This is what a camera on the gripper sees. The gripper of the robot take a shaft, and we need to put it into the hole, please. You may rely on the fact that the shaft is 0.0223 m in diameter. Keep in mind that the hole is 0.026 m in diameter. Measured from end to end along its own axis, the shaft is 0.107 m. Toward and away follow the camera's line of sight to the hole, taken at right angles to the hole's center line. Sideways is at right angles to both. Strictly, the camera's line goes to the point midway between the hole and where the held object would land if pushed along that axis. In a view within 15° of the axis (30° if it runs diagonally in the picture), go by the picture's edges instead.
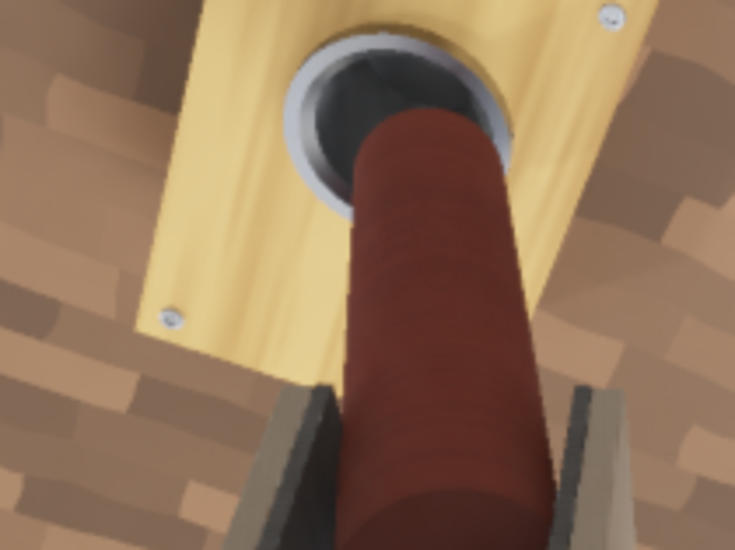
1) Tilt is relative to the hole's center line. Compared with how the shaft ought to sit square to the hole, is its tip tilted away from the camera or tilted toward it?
Away from the camera
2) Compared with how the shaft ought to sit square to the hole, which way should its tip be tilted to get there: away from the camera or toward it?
Toward it
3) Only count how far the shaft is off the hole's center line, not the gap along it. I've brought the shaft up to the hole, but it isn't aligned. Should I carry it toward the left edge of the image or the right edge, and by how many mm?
The left edge, 6.5 mm
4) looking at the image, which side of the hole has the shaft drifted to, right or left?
right
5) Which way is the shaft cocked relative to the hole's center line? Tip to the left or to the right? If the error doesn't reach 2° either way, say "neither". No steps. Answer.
left
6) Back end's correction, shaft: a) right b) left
b
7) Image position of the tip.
[430, 180]
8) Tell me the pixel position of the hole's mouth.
[397, 140]
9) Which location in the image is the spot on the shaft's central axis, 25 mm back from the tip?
[434, 246]
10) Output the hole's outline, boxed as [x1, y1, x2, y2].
[312, 61, 481, 213]
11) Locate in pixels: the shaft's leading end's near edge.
[453, 112]
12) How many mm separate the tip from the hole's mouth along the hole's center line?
9.3 mm
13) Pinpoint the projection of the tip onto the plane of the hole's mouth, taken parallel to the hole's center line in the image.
[440, 150]
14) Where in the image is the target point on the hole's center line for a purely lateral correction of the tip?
[385, 170]
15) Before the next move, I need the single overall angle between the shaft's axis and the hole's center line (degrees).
14°
